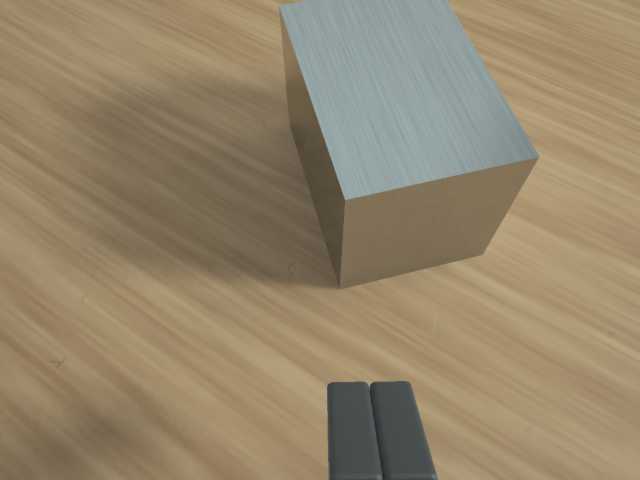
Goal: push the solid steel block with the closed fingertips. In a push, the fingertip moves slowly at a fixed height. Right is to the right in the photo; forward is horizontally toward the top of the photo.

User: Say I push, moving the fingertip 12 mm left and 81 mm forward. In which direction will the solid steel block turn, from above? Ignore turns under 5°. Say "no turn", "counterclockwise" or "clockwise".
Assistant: clockwise

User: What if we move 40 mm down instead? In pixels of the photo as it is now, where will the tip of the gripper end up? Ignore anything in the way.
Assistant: (358, 434)

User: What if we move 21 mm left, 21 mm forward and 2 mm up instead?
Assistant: (276, 312)

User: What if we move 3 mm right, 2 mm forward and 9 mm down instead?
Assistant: (376, 403)

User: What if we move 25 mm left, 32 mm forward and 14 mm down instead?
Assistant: (266, 295)

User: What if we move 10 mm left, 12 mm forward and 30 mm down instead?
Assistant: (322, 382)

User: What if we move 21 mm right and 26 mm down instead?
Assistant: (441, 424)
